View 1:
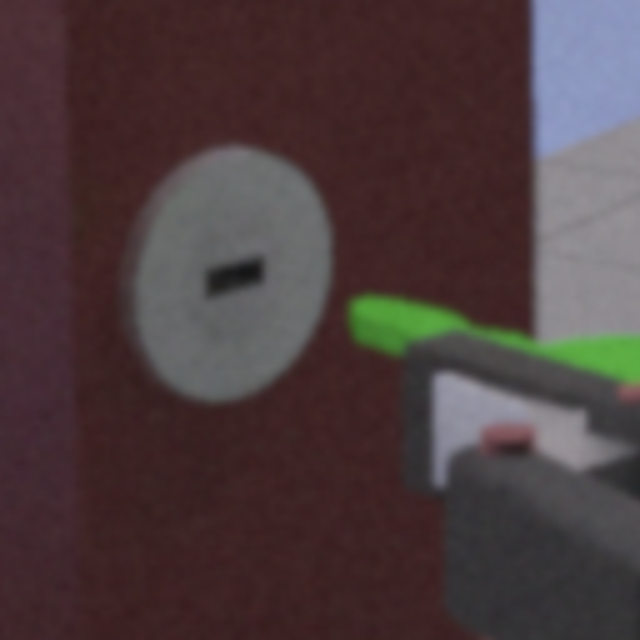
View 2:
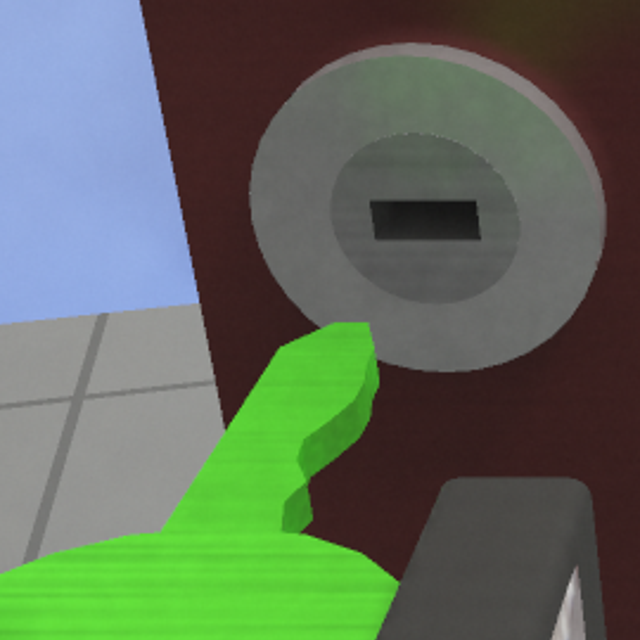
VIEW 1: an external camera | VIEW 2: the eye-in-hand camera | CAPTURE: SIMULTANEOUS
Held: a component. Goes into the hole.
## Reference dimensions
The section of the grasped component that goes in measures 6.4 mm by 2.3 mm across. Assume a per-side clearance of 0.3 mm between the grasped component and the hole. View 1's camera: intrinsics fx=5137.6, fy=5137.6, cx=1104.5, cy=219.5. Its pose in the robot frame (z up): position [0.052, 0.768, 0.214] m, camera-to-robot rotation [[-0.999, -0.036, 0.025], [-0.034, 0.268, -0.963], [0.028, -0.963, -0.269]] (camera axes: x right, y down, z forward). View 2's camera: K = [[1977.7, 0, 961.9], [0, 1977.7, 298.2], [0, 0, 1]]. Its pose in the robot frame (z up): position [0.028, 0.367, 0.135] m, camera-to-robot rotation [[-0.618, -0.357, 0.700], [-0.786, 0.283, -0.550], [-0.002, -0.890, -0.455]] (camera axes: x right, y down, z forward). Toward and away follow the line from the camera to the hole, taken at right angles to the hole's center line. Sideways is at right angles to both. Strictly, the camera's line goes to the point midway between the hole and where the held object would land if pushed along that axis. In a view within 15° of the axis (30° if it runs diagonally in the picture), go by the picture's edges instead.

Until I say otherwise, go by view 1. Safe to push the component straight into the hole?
Yes. It's lined up and straight, so guide it straight in.
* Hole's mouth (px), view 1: [235, 276]
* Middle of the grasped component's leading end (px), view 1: [361, 313]
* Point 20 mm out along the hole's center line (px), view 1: [383, 322]
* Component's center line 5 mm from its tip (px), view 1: [399, 324]
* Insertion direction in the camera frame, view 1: [-0.76, -0.19, 0.62]
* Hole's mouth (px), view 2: [425, 220]
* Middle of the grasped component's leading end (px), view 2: [354, 340]
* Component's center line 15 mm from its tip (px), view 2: [273, 478]
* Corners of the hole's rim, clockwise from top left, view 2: [369, 199], [476, 199], [481, 240], [375, 240]
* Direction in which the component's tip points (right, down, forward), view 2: [0.00, -0.46, 0.89]
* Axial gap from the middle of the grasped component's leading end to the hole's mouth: 17.0 mm
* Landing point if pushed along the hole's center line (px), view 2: [425, 217]
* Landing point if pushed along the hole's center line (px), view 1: [235, 274]
